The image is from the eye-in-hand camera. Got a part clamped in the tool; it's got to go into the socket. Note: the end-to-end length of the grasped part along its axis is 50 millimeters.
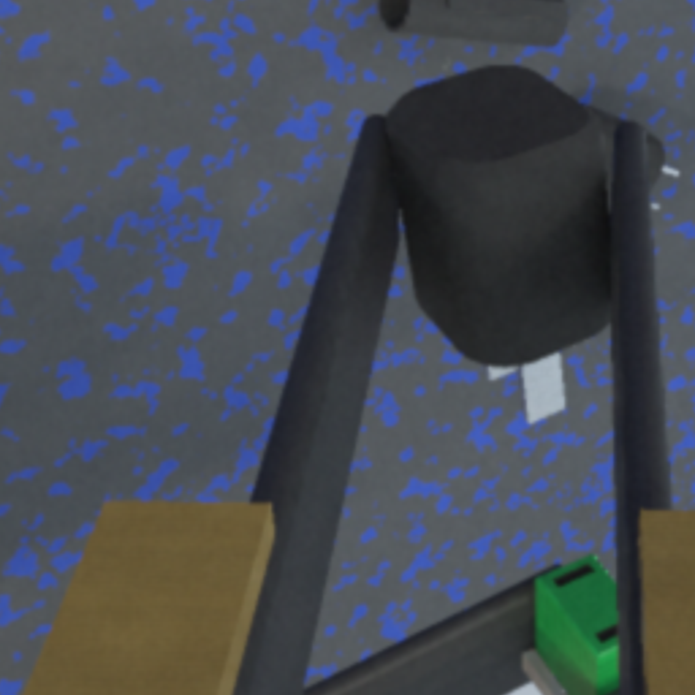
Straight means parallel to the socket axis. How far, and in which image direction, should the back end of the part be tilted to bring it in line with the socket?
6° to the right
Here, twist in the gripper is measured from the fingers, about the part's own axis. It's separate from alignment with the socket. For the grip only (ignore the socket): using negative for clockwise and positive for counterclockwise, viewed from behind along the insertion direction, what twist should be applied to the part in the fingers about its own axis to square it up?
-31°
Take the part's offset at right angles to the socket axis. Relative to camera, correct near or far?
Near
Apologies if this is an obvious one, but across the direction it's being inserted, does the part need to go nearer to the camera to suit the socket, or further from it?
nearer
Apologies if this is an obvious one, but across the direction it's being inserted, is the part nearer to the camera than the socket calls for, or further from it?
further
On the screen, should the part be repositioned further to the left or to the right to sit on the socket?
It should be repositioned further to the right.
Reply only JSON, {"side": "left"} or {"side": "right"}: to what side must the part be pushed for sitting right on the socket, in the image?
{"side": "right"}
